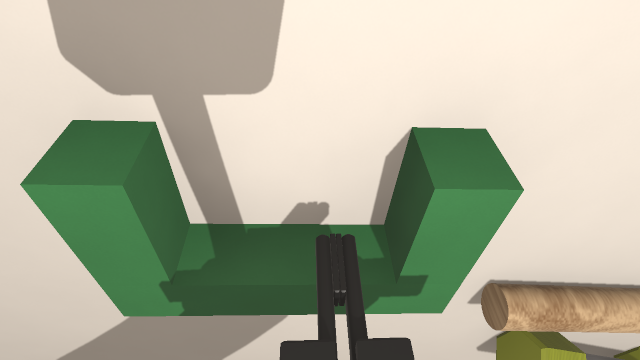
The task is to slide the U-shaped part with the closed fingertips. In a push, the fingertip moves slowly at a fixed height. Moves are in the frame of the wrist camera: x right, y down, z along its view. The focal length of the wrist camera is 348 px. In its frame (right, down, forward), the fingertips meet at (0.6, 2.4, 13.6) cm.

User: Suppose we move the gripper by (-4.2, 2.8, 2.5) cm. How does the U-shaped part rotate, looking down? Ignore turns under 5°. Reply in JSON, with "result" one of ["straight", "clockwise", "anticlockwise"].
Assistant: {"result": "straight"}

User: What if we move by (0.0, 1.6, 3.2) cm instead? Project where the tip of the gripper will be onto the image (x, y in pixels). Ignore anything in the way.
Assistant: (332, 263)

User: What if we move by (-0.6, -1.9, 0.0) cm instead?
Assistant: (319, 191)
